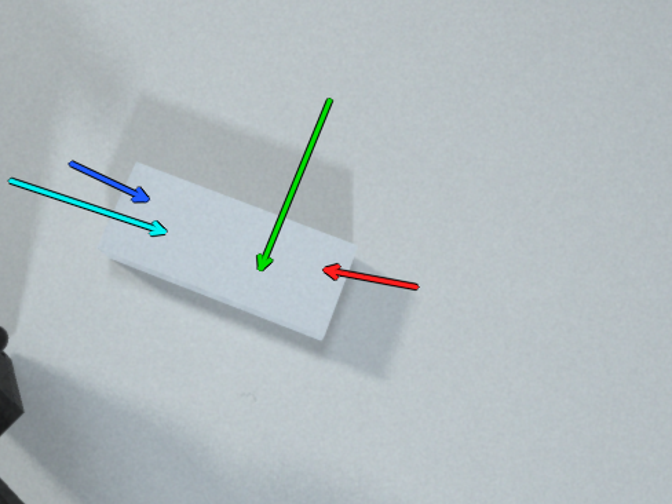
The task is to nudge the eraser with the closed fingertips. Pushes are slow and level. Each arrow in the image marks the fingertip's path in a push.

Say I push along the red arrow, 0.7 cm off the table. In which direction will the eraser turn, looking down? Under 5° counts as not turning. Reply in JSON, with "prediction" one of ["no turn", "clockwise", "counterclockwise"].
{"prediction": "no turn"}
